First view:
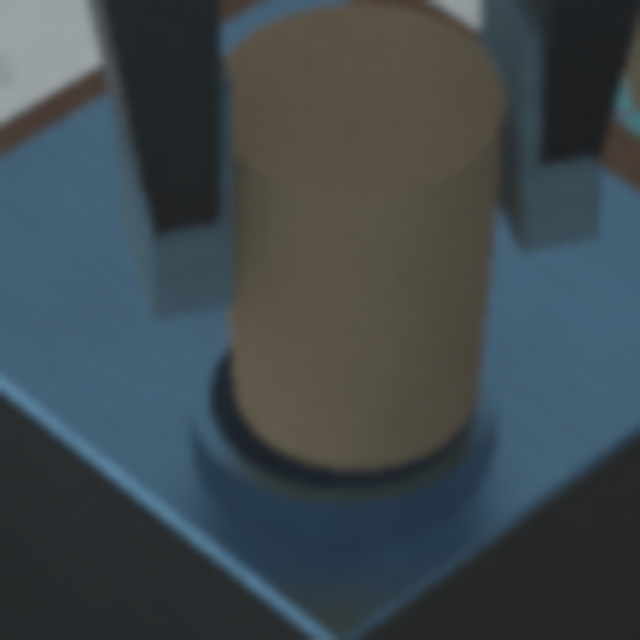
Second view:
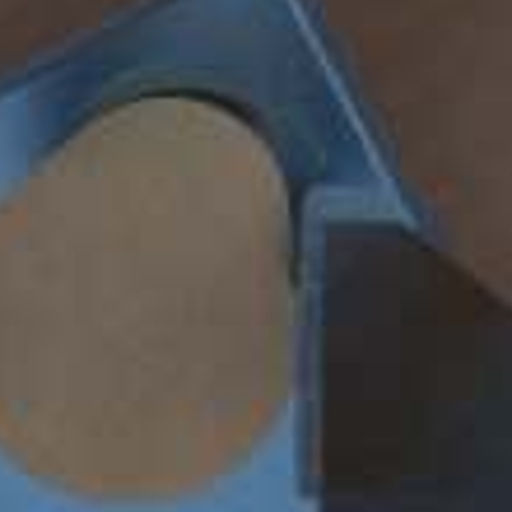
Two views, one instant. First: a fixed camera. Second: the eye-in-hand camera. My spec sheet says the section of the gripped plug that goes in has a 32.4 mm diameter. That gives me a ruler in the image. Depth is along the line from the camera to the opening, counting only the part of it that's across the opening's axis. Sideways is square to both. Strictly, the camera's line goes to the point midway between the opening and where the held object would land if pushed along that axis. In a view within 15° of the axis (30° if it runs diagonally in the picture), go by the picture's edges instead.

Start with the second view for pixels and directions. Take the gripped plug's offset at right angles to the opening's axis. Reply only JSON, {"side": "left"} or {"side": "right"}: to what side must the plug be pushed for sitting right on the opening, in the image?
{"side": "right"}
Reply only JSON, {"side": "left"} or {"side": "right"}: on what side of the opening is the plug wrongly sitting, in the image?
{"side": "left"}
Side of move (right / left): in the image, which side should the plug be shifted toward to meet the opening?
Right
